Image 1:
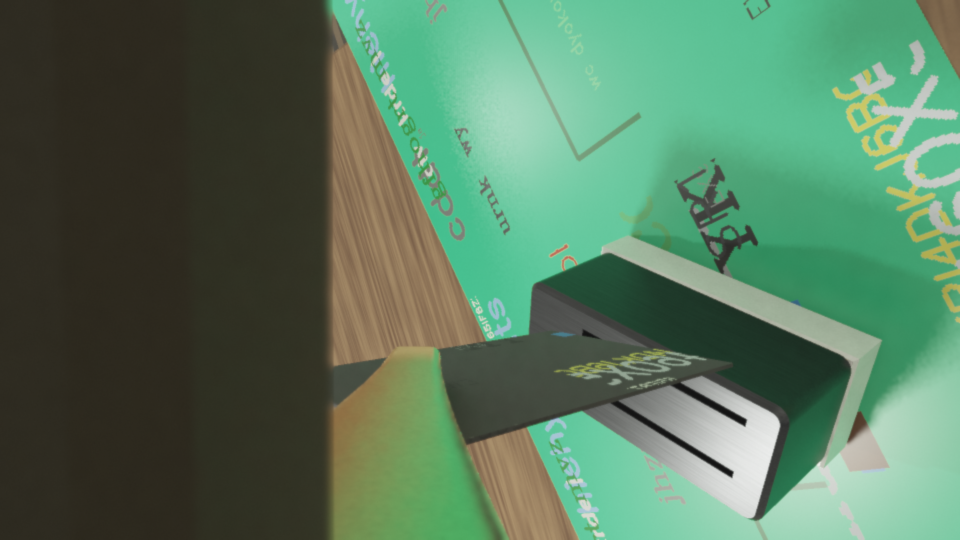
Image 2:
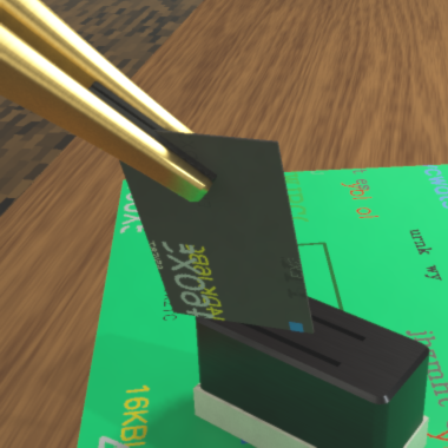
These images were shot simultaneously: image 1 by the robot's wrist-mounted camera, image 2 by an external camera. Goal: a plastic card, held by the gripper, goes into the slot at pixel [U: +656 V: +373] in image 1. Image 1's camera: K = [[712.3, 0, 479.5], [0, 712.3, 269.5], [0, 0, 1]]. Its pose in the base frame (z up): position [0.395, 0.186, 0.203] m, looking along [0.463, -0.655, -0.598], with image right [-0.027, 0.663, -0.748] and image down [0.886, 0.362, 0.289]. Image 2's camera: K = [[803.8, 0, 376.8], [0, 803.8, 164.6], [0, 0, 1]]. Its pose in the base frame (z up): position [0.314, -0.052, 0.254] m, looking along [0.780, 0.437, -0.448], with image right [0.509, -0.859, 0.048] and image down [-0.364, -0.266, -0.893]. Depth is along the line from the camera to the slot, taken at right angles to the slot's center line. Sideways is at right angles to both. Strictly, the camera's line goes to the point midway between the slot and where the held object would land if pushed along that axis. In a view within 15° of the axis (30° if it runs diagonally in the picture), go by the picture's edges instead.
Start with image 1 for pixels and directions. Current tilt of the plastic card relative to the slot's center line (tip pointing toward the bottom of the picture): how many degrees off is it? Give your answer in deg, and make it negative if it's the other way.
10

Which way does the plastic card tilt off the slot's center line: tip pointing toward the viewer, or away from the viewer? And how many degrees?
11° away

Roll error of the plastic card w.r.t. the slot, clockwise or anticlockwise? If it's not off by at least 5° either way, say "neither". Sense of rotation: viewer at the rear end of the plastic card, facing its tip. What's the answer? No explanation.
Anticlockwise

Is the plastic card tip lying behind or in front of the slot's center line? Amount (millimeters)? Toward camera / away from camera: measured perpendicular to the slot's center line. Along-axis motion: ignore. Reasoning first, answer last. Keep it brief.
Image 1: tip at (632, 346), slot at (656, 373)
Image 2: tip at (242, 322), slot at (278, 337)
Let g be the gap along the axis, d the offset away from image 1's camera, and s the offset downward in image 1
s ≈ -9.3 mm
In image 1 it looks 1.2 mm out along the axis: 0.7 g + 0.71 d + 0.02 s = 1.2
In image 2 it looks -13.0 mm across the axis (right is positive): 0.97 d - 0.25 s = -13.0
Solving: g = 18.0 mm, d = -15.8 mm
Answer: 15.8 mm in front
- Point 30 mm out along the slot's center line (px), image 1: (587, 417)
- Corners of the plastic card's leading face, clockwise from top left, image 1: (555, 331), (727, 361), (727, 365), (555, 334)
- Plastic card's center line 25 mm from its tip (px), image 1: (569, 359)
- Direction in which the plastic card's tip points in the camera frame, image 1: [0.73, -0.05, 0.69]
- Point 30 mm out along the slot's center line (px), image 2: (278, 273)
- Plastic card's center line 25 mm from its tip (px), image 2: (229, 275)
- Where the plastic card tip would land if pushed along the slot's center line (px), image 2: (243, 361)
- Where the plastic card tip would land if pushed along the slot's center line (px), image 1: (674, 323)
